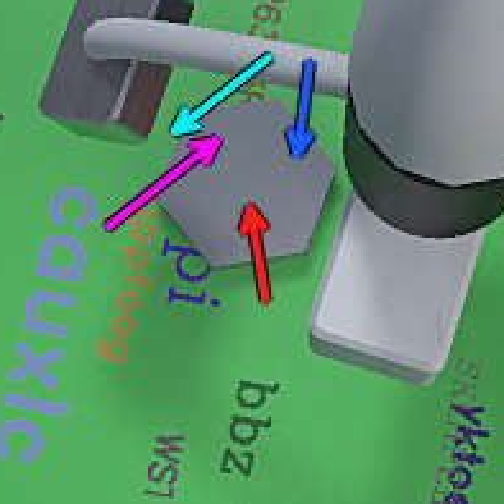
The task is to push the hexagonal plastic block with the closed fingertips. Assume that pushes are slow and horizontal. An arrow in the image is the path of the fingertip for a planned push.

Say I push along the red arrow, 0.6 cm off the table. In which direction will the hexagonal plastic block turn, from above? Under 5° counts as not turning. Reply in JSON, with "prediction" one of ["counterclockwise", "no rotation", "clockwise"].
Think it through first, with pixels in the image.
The push goes from (265, 299) to (250, 209).
In the image, it goes mostly up.
The center of mass is at (246, 184).
The push's line passes through the center of mass.
Pushing up, through the center of mass, slides it with almost no turn.
Answer: {"prediction": "no rotation"}
